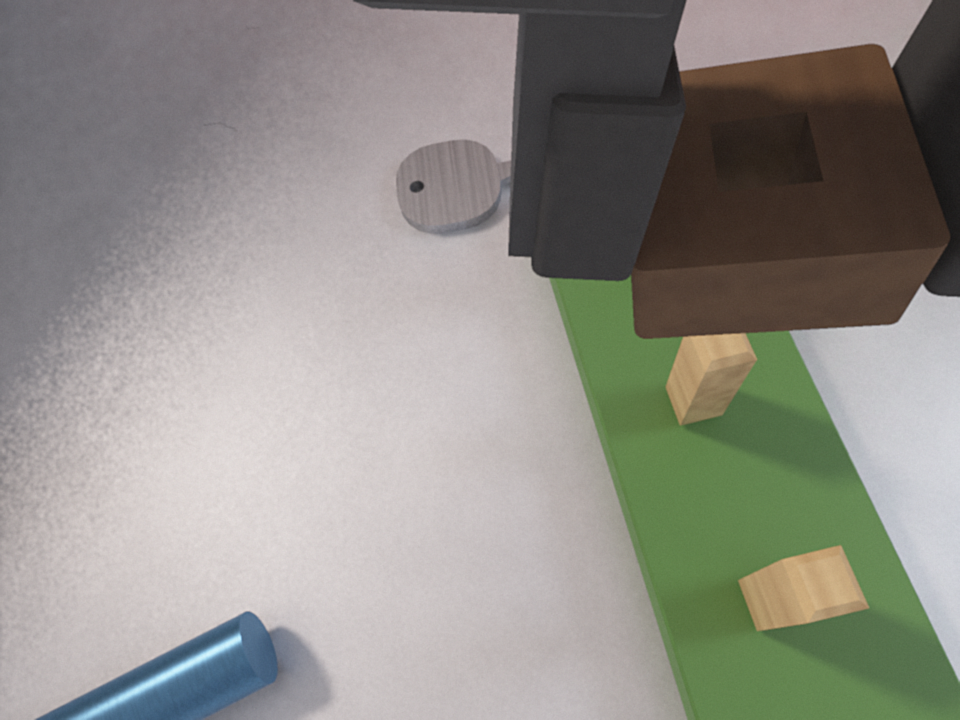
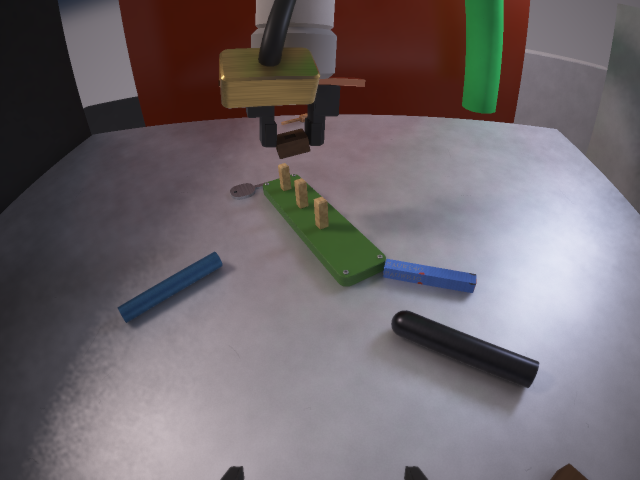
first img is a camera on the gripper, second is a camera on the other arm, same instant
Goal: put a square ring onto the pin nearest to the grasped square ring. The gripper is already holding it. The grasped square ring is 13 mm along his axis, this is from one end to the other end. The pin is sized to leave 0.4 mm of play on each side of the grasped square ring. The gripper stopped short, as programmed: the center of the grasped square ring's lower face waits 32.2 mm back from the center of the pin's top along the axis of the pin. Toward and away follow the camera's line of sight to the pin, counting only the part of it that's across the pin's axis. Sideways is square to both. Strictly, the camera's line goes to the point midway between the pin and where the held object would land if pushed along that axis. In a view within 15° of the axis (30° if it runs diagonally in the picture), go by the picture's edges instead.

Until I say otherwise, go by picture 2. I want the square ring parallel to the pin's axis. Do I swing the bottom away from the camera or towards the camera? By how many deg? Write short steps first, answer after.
If it were straight, the square ring would be seen about 65° from end-on
It's seen about 69° from end-on
Its tail end leans 69 - 65 = 4° away from the camera, so its bottom points towards the camera
=> away, 4 degrees
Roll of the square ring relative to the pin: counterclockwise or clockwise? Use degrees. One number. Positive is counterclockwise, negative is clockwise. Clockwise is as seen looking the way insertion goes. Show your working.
Across its bottom, its midline runs from (277, 154) to (307, 146)
Matched to the pin, that would run from (279, 155) to (306, 145)
So it's rolled about 15° clockwise
=> -15
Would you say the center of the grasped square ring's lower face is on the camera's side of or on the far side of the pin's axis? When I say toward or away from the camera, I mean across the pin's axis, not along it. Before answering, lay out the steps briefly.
Picture 2: bottom at (292, 150), pin at (300, 180)
Picture 1: bottom at (746, 234), pin at (722, 339)
Let g be the gap along the axis, d the offset away from picture 2's camera, and s the offset to the right in picture 2
s ≈ -3.8 mm
In picture 2 it looks 26.5 mm out along the axis: 0.87 g + 0.49 d = 26.5
In picture 1 it looks 12.0 mm out along the axis: 0.48 g + 0.83 d + 0.29 s = 12.0
Solving: g = 32.0 mm, d = -2.7 mm
=> camera's side
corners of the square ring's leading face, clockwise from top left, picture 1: (624, 163), (849, 137), (903, 325), (634, 341)
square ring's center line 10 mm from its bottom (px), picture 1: (759, 172)
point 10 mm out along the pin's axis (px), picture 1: (737, 309)
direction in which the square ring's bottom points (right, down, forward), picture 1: [0.22, 0.47, 0.85]
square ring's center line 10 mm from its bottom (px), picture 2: (290, 139)
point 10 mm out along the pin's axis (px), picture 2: (299, 170)
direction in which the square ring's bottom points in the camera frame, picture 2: [0.16, 0.79, 0.59]
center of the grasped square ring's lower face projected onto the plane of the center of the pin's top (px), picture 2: (296, 182)
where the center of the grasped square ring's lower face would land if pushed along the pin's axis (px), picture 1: (697, 353)
